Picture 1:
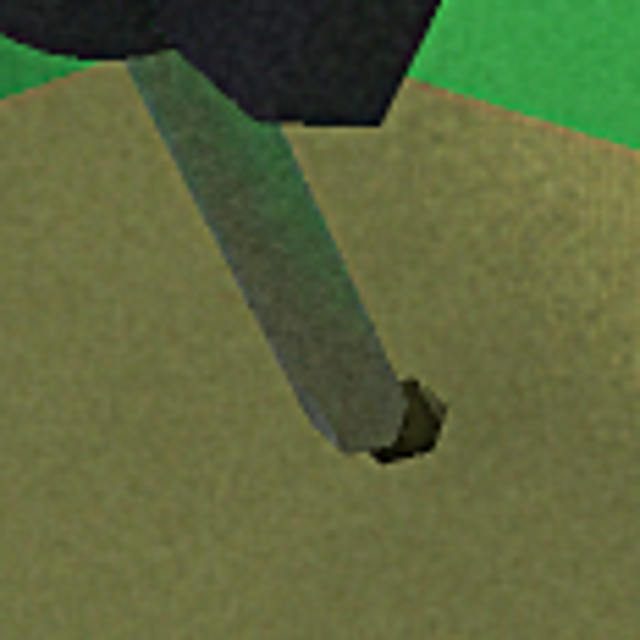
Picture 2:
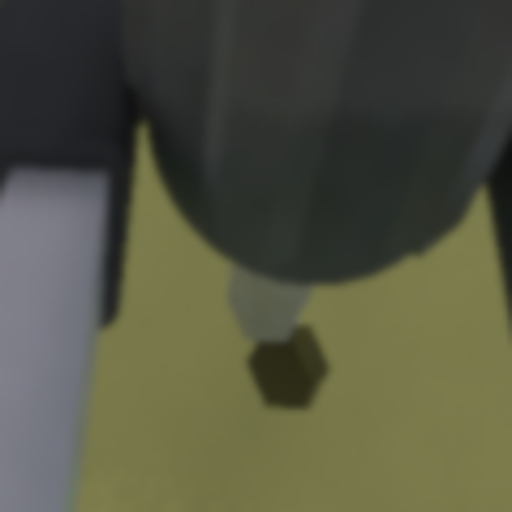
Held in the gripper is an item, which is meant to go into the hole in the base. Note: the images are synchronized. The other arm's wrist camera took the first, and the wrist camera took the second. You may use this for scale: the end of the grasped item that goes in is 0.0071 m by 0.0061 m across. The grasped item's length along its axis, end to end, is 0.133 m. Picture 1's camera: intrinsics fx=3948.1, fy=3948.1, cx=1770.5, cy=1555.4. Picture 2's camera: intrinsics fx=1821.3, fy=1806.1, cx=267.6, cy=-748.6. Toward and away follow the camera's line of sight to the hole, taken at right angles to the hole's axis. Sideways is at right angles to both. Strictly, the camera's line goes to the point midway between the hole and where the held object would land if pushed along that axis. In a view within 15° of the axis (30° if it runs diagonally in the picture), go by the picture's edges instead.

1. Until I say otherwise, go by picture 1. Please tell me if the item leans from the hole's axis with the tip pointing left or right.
Left
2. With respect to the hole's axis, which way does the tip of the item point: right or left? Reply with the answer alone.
Left
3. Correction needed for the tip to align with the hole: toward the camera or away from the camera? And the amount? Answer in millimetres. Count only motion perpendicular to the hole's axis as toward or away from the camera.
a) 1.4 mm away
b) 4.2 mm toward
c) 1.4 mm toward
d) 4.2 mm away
d
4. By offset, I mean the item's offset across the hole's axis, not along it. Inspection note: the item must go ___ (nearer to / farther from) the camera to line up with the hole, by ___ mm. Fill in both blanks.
Farther from, 4.2 mm
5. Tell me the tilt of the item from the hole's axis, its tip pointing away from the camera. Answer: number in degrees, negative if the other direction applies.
6
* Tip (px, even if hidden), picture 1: [361, 416]
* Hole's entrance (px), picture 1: [398, 420]
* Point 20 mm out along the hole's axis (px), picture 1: [305, 261]
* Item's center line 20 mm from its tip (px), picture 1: [289, 270]
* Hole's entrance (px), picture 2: [288, 365]
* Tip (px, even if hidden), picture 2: [266, 302]
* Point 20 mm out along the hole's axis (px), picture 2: [330, 318]
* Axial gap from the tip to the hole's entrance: 8.0 mm
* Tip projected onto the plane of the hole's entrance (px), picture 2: [252, 321]
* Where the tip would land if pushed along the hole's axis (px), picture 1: [396, 476]
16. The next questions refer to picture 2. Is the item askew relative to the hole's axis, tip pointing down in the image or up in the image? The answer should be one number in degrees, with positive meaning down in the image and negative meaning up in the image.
0
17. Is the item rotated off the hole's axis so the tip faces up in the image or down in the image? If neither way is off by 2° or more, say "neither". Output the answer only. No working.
neither
